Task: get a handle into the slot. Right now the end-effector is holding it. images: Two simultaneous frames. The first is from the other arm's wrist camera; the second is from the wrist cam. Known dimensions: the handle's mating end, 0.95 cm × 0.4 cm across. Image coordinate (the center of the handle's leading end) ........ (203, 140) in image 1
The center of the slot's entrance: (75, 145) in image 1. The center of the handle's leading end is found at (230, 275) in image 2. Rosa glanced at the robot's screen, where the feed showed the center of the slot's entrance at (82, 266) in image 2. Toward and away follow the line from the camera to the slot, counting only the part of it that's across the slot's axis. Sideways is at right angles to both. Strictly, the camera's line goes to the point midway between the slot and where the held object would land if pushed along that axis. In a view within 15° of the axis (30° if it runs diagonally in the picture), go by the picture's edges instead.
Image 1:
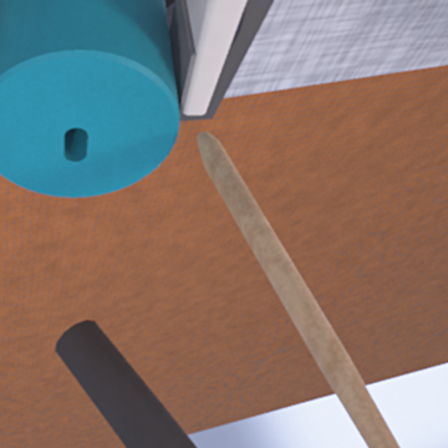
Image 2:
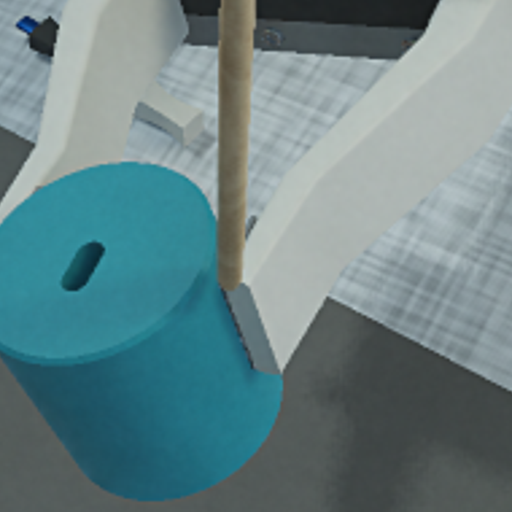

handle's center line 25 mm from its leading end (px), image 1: (258, 234)
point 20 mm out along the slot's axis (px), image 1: (77, 222)
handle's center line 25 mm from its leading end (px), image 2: (232, 177)
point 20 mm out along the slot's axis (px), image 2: (35, 184)
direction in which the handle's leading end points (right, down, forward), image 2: [-0.01, 0.52, 0.86]
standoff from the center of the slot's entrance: 0.7 mm
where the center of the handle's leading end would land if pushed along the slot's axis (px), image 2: (231, 278)
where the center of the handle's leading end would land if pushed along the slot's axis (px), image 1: (202, 137)
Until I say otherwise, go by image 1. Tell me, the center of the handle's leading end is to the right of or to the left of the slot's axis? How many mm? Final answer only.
26.7 mm right
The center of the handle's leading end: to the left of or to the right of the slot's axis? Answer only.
right
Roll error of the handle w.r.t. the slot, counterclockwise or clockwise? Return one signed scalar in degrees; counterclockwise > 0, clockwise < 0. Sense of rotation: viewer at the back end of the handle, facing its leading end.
+19
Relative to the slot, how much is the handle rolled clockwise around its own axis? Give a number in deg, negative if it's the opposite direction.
-19
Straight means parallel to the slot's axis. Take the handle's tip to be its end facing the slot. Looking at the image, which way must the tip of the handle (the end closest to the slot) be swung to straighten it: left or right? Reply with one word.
right
